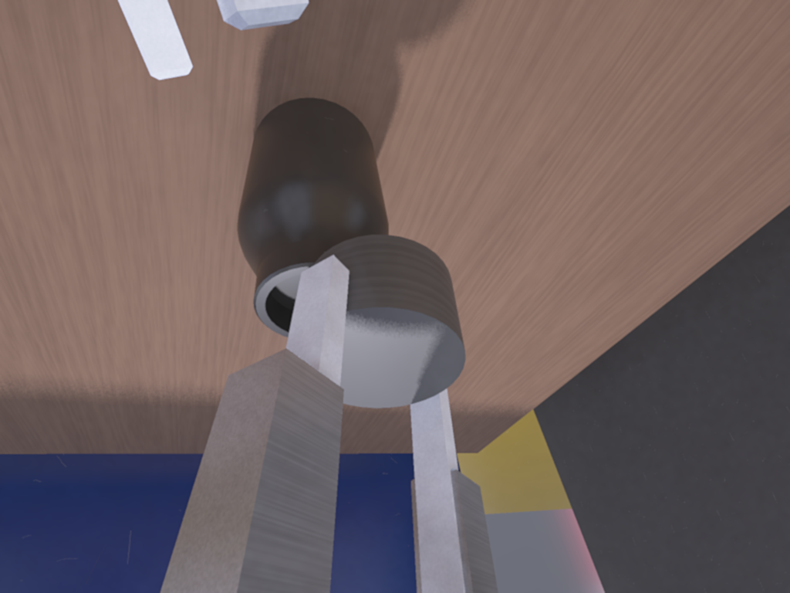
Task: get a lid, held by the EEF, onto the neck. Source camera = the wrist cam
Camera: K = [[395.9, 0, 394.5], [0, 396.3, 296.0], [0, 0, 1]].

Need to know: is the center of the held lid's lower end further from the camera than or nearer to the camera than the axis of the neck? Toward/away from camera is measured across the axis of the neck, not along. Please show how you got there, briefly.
Leading end at [380, 292], neck at [316, 307]
Gap along the axis ≈ 6.3 mm
Pushed straight on, it lands at [378, 279]
Its miss has a component of 23.6 px nearer to the camera
Scale that way ≈ 1.79 px/mm
Offset = 23.6 / 1.79 = 13.2 mm
Answer: nearer
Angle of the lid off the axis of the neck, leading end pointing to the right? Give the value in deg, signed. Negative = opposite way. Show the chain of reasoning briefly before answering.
Leading end at [380, 292]
30 mm back along its center line: [380, 362]
If it were straight, that would be at [391, 364]
The difference has a component of 10.7 px to the left
At about 3.28 px/mm, that's 10.7 / 3.28 = 3.3 mm
Its rear end leans asin(3.3 / 30) = 6° that way, so its leading end points to the right
Answer: +6
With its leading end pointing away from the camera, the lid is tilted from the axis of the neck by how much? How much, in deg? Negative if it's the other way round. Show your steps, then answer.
Leading end at [380, 292]
30 mm back along its center line: [380, 362]
If it were straight, that would be at [391, 364]
The difference has a component of 2.8 px nearer to the camera
At about 1.77 px/mm, that's 2.8 / 1.77 = 1.6 mm
Its rear end leans asin(1.6 / 30) = 3° that way, so its leading end points further from the camera
Answer: +3
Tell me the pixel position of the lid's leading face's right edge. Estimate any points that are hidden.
[451, 292]
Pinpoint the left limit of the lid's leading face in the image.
[307, 292]
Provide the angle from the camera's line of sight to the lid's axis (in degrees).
45
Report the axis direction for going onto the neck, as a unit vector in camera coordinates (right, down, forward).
[-0.14, -0.74, 0.65]
